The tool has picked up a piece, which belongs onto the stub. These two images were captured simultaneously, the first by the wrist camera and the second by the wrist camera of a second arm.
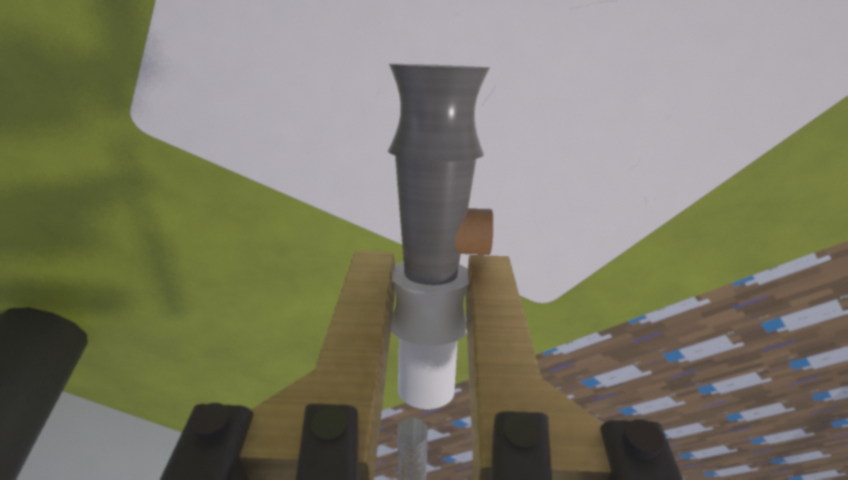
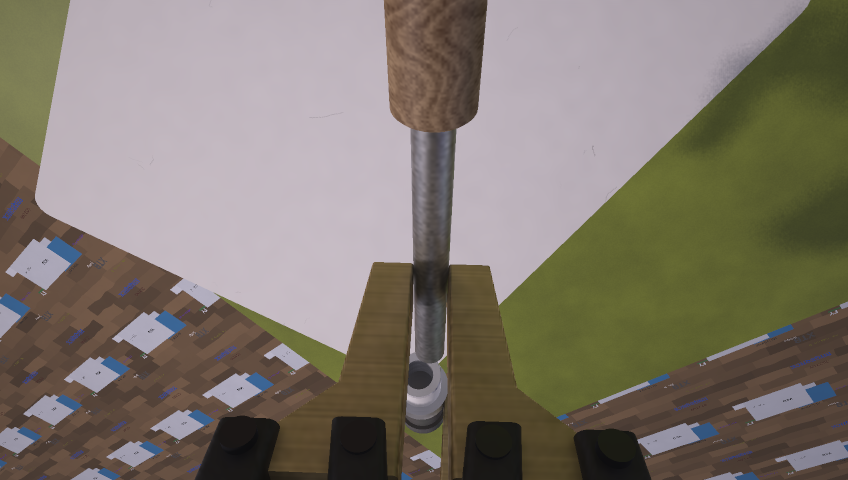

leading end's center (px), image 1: (426, 391)
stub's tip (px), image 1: (412, 431)
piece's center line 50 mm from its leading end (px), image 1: (436, 145)
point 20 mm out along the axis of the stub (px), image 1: (413, 372)
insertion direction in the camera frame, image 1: [-0.02, 0.79, 0.61]
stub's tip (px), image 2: (429, 350)
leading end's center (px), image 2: (418, 374)
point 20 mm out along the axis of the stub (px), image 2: (428, 391)
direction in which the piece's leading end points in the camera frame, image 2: [-0.02, -0.43, -0.90]
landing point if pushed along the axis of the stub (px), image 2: (418, 346)
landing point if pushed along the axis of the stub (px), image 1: (424, 428)

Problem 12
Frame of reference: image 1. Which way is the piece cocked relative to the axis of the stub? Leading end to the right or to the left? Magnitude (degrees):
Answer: left, 1°

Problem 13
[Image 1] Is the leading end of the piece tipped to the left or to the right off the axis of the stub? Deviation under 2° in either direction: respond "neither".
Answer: neither

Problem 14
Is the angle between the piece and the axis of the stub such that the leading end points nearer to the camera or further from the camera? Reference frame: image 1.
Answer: nearer

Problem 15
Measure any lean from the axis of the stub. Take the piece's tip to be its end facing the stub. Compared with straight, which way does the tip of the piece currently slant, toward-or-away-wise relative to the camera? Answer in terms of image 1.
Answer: Toward the camera

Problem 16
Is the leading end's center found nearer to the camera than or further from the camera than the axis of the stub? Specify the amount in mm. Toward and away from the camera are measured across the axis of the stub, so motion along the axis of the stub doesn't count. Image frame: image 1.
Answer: further, 0.8 mm

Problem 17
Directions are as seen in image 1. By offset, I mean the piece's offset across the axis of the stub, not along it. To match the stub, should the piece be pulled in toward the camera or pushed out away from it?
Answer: Pulled in

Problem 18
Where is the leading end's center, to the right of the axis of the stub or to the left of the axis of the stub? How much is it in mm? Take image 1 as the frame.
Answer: right, 2.7 mm

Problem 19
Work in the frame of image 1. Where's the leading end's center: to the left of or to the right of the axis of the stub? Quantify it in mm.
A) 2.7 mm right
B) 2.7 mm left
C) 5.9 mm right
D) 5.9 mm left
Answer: A

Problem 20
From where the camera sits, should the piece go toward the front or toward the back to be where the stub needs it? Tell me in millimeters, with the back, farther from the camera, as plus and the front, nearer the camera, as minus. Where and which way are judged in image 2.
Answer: -1.0 mm

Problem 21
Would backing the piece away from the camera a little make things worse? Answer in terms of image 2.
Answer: Yes
